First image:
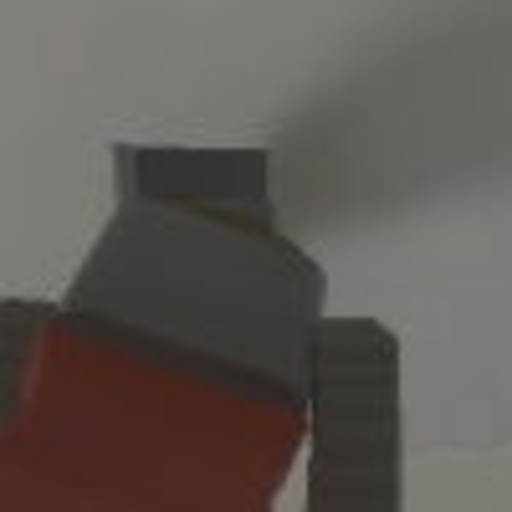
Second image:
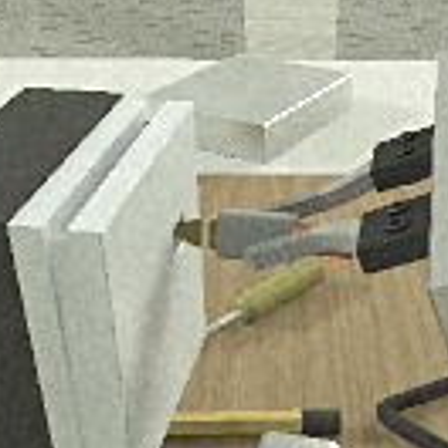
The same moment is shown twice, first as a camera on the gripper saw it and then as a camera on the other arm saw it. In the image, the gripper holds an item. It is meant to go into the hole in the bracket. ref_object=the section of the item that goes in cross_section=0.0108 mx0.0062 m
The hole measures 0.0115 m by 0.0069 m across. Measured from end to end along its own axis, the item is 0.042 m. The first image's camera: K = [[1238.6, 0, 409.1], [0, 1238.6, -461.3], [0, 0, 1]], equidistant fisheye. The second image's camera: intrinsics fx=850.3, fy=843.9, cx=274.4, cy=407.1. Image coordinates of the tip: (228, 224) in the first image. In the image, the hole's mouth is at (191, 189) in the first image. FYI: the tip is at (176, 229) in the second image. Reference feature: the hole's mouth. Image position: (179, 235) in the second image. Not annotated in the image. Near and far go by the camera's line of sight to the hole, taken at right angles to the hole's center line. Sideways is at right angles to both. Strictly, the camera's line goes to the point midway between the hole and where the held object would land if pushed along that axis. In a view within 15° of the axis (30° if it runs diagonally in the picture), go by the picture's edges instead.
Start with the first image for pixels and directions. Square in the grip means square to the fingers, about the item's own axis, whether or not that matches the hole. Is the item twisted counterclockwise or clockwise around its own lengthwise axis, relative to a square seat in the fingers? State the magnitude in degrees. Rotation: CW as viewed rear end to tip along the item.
clockwise, 20°
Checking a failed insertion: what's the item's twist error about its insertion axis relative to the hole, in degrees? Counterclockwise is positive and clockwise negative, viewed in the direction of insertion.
-20°
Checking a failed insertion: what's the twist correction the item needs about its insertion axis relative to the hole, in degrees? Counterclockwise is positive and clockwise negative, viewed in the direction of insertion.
20°
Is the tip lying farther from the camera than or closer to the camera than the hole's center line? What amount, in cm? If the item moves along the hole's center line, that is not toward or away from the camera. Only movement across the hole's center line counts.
farther, 0.16 cm
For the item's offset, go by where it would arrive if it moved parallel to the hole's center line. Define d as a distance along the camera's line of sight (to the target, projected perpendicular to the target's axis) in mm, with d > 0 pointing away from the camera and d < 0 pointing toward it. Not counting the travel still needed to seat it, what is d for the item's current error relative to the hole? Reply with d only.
1.6
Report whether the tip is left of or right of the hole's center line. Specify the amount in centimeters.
right, 0.36 cm
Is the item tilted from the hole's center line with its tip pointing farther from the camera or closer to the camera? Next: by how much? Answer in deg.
0°
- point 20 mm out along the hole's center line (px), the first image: (139, 305)
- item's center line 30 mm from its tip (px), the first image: (155, 429)
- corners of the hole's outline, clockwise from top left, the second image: (184, 211), (186, 237), (174, 259), (172, 232)
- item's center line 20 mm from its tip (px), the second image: (261, 235)
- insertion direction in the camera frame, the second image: [-0.99, -0.10, 0.12]
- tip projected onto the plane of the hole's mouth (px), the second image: (176, 229)
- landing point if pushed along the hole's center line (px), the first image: (228, 223)
